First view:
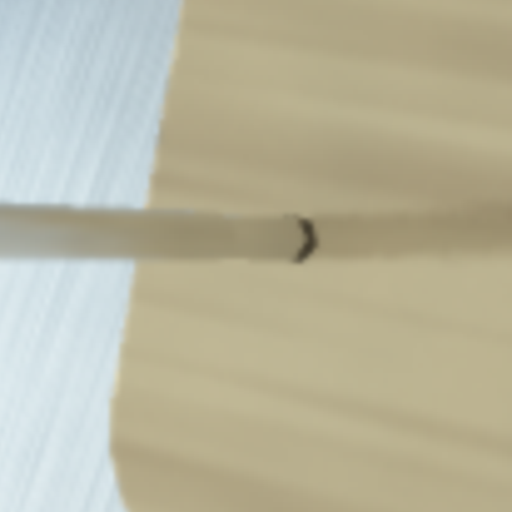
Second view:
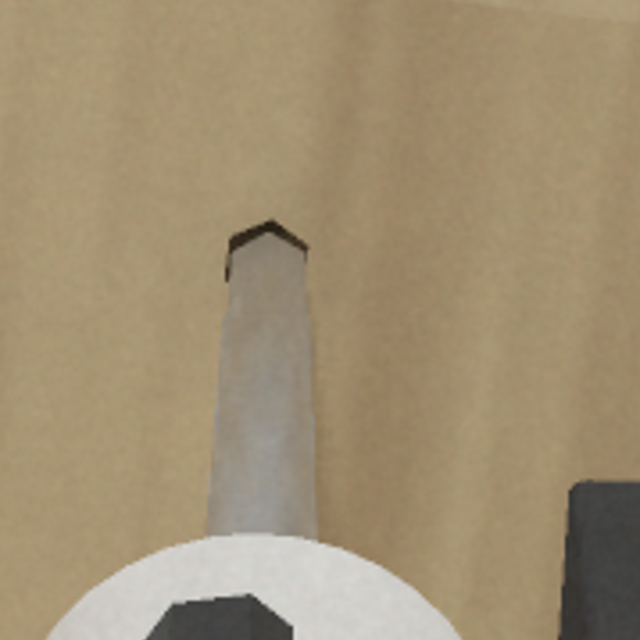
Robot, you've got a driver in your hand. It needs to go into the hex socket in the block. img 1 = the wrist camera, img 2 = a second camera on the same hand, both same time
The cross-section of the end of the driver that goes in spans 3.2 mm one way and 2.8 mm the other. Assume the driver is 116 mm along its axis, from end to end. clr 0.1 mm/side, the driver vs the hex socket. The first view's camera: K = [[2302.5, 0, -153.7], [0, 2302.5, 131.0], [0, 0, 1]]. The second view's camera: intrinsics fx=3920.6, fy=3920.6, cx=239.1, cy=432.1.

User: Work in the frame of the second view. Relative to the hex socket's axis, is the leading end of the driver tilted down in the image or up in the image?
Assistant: Down
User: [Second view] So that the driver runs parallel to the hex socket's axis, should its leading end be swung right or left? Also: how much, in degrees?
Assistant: 1 degree left
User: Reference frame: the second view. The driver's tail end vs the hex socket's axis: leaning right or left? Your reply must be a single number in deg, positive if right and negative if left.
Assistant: -1
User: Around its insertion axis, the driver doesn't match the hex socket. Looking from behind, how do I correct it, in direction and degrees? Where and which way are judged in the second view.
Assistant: Clockwise by 7°
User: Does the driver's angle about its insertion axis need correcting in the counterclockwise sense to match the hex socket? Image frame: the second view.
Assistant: No.
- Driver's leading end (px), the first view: (286, 238)
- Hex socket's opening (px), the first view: (293, 239)
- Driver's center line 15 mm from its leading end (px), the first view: (172, 235)
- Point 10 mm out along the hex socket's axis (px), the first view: (228, 236)
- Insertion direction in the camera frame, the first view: [0.57, 0.06, 0.82]
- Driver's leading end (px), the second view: (268, 272)
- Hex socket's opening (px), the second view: (266, 263)
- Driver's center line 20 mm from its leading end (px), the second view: (264, 397)
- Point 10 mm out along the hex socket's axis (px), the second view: (268, 334)
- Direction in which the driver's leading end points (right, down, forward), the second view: [0.01, -0.24, 0.97]
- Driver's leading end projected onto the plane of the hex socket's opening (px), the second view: (267, 263)
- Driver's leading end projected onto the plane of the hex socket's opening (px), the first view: (294, 238)
